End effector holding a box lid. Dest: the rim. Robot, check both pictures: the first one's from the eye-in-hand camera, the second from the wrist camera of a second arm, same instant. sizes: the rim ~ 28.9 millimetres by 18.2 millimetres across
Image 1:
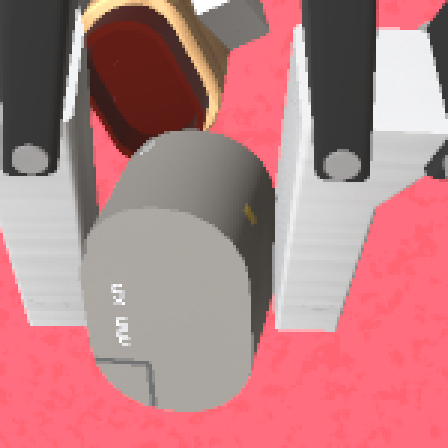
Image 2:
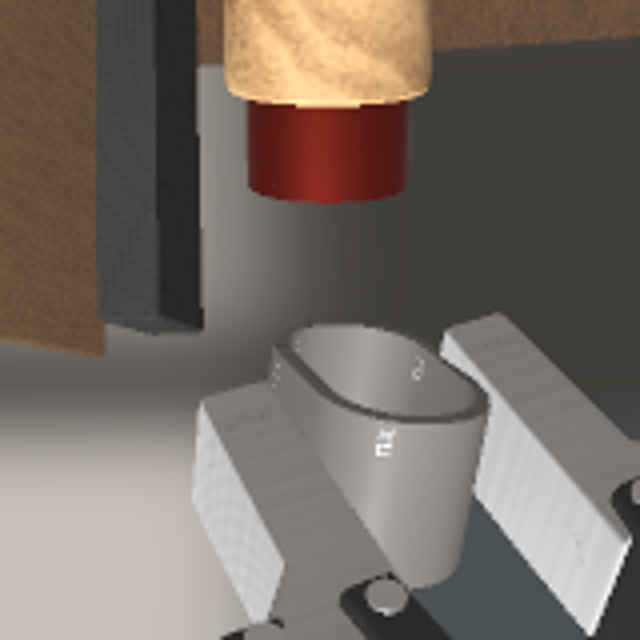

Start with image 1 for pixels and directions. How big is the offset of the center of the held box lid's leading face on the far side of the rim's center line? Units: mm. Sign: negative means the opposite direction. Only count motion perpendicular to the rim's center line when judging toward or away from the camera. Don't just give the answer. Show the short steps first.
Image 1: leading end at x=201, y=228, rim at x=139, y=94
Image 2: leading end at x=380, y=367, rim at x=327, y=170
Let g be the gap along the axis, d the offset away from image 1's camera, and s the offset to the right in image 1
s ≈ 15.8 mm
In image 1 it looks 16.7 mm out along the axis: 0.36 g + 0.93 d - 0.1 s = 16.7
In image 2 it looks 26.5 mm out along the axis: 0.97 g - 0.18 d - 0.16 s = 26.5
Solving: g = 31.3 mm, d = 7.5 mm
Final answer: 7.5
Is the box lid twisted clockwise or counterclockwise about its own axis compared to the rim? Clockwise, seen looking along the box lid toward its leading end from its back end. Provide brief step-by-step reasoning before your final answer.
Across its leading end, its midline runs from x=128, y=225 to x=277, y=233
Matched to the rim, that would run from x=137, y=251 to x=269, y=205
So it's rolled about 24° clockwise
Final answer: clockwise
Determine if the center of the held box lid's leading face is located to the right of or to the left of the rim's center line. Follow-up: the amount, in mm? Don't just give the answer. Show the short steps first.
Leading end at x=201, y=228, rim at x=139, y=94
Gap along the axis ≈ 31.4 mm
Pushed straight on, it lands at x=214, y=151
Its miss has a component of 86.8 px right
Scale that way ≈ 5.49 px/mm
Offset = 86.8 / 5.49 = 15.8 mm
Final answer: 15.8 mm right
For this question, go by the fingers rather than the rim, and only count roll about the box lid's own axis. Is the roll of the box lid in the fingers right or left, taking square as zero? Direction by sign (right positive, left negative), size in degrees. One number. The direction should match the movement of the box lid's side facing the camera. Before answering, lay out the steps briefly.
Across its leading end, its midline runs from x=128, y=225 to x=277, y=233
Square in the fingers, that would run from x=127, y=219 to x=277, y=238
So it's rolled about 5° left
Final answer: -5
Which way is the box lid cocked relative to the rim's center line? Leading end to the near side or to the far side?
near side
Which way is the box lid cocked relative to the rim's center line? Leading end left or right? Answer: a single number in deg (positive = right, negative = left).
6
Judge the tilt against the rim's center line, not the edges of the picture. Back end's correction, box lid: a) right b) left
a
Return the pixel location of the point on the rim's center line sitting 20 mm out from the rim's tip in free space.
x=124, y=135
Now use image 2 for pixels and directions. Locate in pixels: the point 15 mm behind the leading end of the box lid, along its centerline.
x=363, y=467
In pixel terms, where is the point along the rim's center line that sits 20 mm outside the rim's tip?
x=327, y=330
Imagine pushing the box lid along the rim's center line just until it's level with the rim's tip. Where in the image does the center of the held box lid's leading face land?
x=382, y=139
